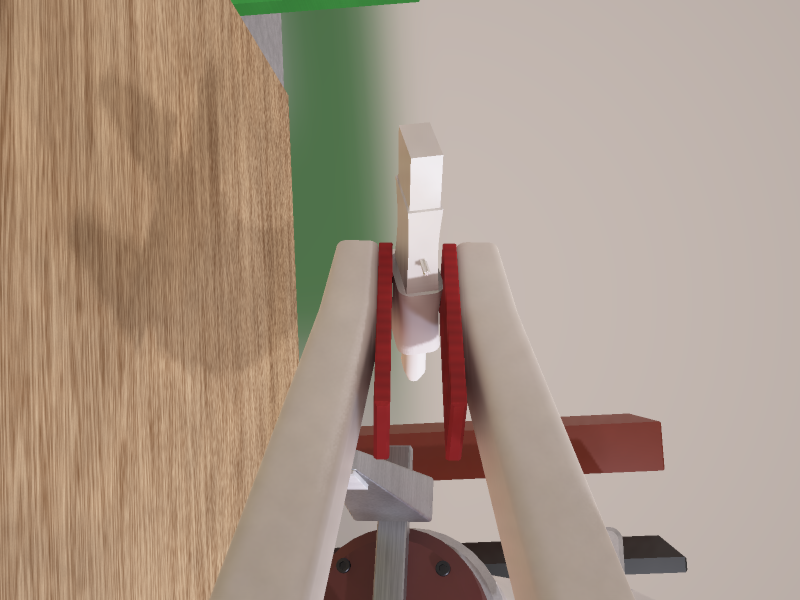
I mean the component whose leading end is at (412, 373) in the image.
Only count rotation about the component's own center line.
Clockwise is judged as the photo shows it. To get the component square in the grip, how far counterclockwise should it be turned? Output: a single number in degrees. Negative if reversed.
-12
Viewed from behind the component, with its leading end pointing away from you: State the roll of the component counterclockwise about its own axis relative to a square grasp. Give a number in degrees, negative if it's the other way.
12
